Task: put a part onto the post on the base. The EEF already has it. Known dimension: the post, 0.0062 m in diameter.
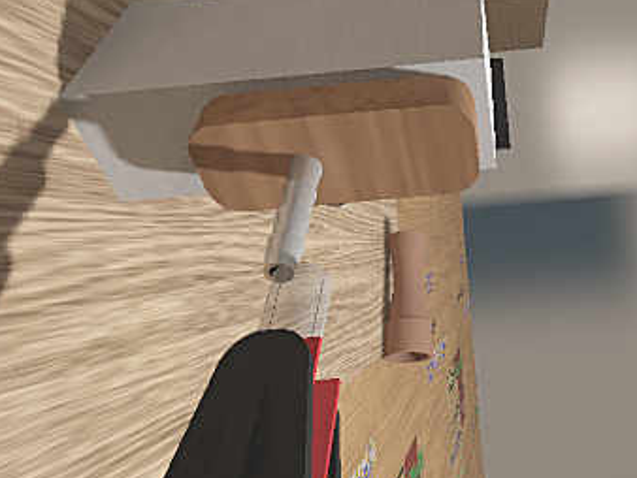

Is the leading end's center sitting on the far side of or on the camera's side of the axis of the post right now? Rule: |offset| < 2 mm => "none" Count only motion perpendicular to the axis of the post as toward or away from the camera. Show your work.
Leading end at (302, 280), post at (278, 273)
Gap along the axis ≈ 0.2 mm
Pushed straight on, it lands at (302, 279)
Its miss has a component of 1.9 px away from the camera
Scale that way ≈ 4.04 px/mm
Offset = 1.9 / 4.04 = 0.5 mm
Final answer: none

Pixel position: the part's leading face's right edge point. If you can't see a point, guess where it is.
(331, 285)

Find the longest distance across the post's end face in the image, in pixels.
31 px

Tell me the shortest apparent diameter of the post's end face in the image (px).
20 px

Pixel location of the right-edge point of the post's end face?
(293, 275)

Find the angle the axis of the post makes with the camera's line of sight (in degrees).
50°
